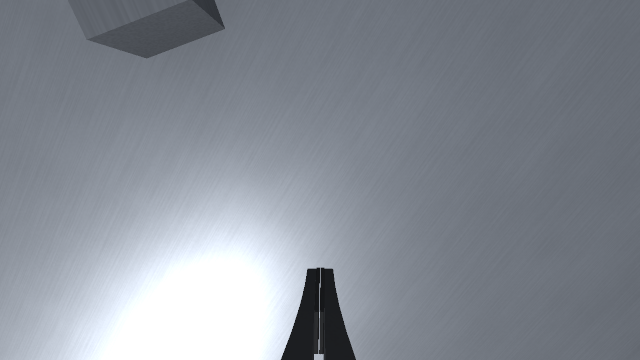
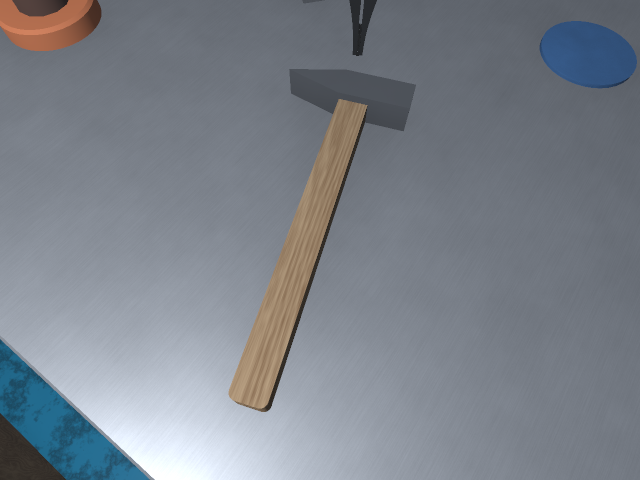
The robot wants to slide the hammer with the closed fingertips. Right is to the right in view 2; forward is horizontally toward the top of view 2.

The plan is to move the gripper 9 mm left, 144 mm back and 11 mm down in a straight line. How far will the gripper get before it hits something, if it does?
About 39 mm
